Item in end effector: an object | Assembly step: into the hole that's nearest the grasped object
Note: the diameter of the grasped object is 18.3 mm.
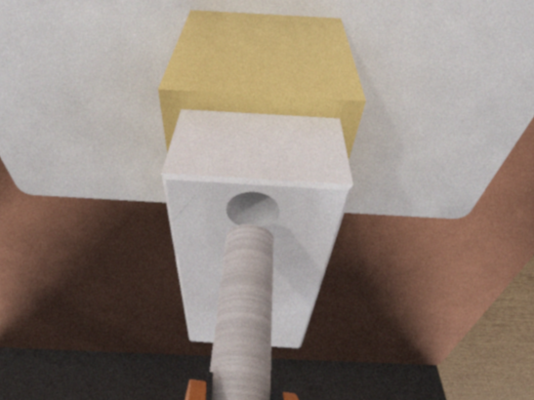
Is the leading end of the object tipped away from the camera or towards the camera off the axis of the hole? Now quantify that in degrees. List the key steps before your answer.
If it were straight, the object would be seen about 50° from end-on
It's seen about 55° from end-on
Its tail end leans 55 - 50 = 5° away from the camera, so its leading end points towards the camera
=> 5° towards
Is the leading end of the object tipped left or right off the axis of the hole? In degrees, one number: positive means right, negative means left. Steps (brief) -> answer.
Leading end at [250, 238]
50 mm back along its center line: [240, 373]
If it were straight, that would be at [242, 369]
The difference has a component of 1.8 px left
At about 3.35 px/mm, that's 1.8 / 3.35 = 0.5 mm
Its tail end leans asin(0.5 / 50) = 1° that way, so its leading end points right
=> +1
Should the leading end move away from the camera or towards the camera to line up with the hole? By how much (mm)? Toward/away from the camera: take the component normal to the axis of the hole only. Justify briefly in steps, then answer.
Leading end at [250, 238], hole at [252, 211]
Gap along the axis ≈ 12.3 mm
Pushed straight in, it lands at [251, 215]
Its miss has a component of 4.1 px away from the camera
Scale that way ≈ 1.71 px/mm
Offset = 4.1 / 1.71 = 2.4 mm
=> 2.4 mm towards
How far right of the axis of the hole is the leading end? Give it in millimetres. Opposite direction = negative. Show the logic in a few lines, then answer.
Leading end at [250, 238], hole at [252, 211]
Gap along the axis ≈ 12.3 mm
Pushed straight in, it lands at [251, 215]
Its miss has a component of 1.2 px left
Scale that way ≈ 2.49 px/mm
Offset = 1.2 / 2.49 = 0.5 mm
=> -0.5
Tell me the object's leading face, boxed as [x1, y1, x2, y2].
[226, 224, 273, 251]
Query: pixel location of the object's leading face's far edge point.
[249, 251]
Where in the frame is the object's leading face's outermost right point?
[273, 240]
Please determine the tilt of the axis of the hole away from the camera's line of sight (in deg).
46
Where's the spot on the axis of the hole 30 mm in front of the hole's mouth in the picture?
[249, 273]
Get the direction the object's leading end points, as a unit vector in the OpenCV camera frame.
[0.07, -0.78, 0.62]
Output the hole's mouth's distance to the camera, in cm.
15.3 cm
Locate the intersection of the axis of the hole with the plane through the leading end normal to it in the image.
[251, 234]
